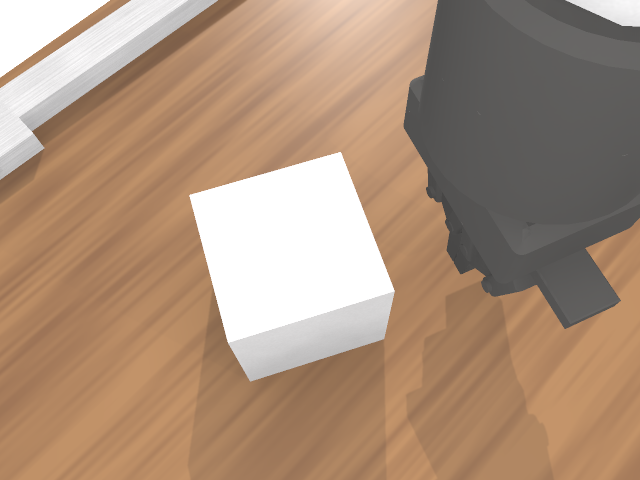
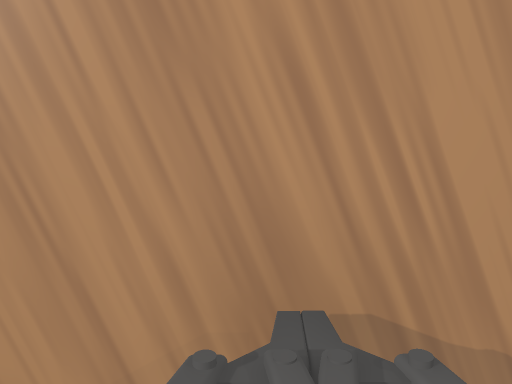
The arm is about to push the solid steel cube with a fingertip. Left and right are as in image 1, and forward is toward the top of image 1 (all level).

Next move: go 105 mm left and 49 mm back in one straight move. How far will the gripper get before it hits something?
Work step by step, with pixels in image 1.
Path of the gripper's tip: (475, 252) to (198, 378)
Height above the table: 11 mm to 11 mm
After 30 mm, a finger hits the solid steel cube at (354, 218).
Answer: About 30 mm
